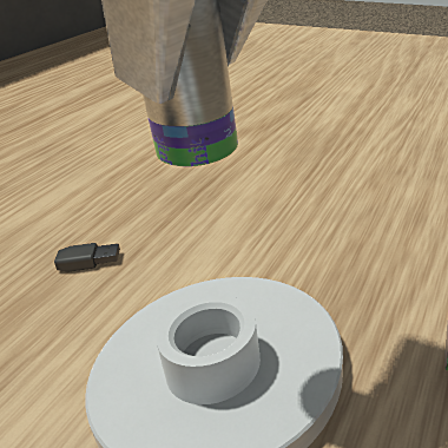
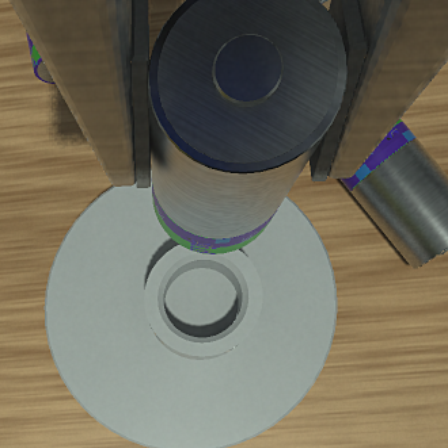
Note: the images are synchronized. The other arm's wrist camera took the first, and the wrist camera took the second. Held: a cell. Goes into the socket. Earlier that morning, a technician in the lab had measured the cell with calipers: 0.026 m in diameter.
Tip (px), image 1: x=198, y=147
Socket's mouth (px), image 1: x=206, y=327
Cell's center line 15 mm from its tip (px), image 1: x=190, y=105
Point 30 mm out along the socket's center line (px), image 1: x=196, y=270
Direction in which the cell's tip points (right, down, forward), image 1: [0.01, 0.86, 0.51]
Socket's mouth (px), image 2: x=202, y=297
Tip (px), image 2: x=214, y=192
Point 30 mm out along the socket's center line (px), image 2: x=206, y=282
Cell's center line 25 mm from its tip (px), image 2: x=227, y=146
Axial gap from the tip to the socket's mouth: 83 mm
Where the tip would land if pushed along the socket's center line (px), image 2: x=201, y=269
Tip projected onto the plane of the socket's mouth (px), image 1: x=227, y=333

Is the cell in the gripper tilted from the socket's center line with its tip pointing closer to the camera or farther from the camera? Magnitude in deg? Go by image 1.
1° farther

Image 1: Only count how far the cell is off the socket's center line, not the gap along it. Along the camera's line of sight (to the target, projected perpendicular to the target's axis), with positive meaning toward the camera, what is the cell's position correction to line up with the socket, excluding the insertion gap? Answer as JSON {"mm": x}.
{"mm": -6}

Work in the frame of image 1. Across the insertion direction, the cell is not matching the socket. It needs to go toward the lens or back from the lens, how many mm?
Back from the lens, 6 mm.

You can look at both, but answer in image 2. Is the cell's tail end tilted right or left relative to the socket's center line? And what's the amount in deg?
2° right
